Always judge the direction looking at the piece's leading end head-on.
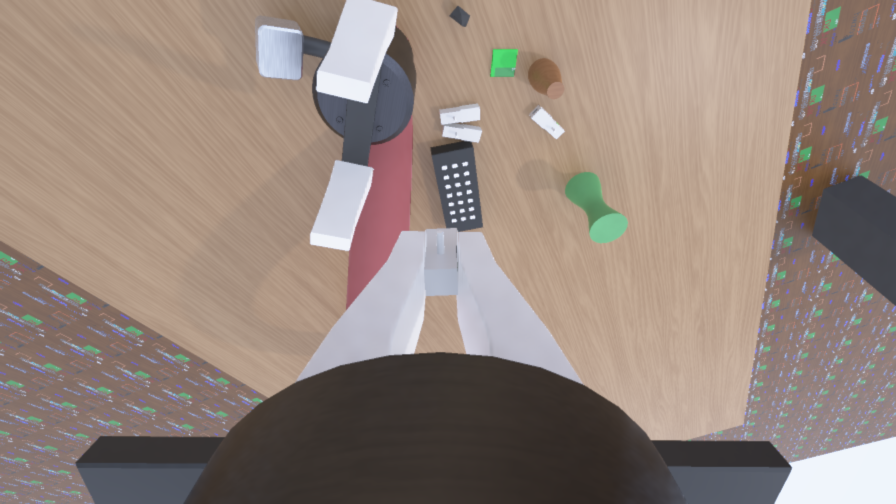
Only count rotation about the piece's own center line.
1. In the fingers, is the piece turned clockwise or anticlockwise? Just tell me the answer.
clockwise
